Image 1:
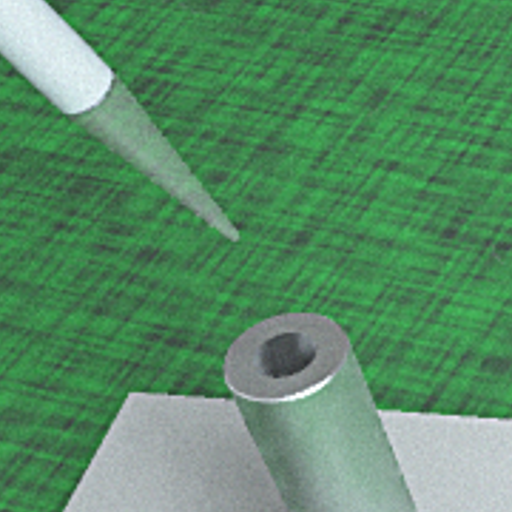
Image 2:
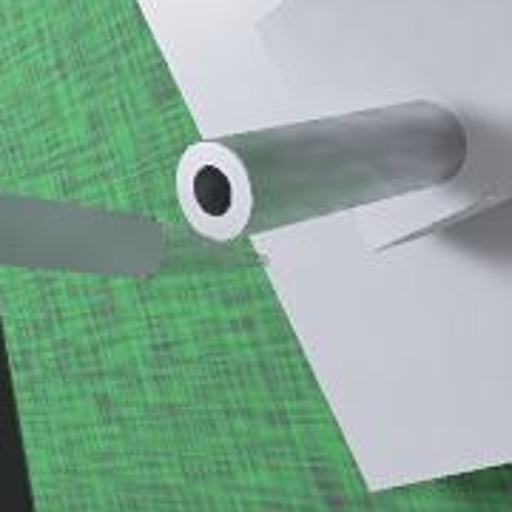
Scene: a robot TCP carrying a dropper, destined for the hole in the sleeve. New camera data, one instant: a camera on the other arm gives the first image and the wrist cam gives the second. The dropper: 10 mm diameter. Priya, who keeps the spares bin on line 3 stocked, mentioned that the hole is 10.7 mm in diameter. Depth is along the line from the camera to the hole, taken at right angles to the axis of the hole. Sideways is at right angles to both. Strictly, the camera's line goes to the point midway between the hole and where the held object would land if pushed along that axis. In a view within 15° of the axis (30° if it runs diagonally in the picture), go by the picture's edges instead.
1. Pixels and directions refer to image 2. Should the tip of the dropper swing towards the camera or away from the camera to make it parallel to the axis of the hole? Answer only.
Towards

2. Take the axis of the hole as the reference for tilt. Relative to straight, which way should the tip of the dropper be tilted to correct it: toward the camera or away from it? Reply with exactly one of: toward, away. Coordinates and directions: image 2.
toward

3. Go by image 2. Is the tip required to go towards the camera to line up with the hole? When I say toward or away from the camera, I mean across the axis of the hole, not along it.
No

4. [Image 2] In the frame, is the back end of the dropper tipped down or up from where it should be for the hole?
up

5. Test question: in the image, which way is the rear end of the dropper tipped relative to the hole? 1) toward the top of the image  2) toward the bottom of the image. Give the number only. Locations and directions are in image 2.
1
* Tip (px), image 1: (235, 237)
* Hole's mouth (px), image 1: (285, 354)
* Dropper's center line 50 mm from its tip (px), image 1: (18, 23)
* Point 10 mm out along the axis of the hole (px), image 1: (265, 310)
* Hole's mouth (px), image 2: (212, 191)
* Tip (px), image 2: (264, 261)
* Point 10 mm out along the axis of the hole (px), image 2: (176, 199)
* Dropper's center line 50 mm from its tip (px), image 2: (81, 238)
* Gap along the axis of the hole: 9 mm
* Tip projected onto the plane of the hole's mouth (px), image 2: (296, 252)
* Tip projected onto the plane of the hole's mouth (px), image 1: (252, 276)

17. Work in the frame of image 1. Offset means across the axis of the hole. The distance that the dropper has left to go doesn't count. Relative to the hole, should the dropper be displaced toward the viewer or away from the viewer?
Toward the viewer
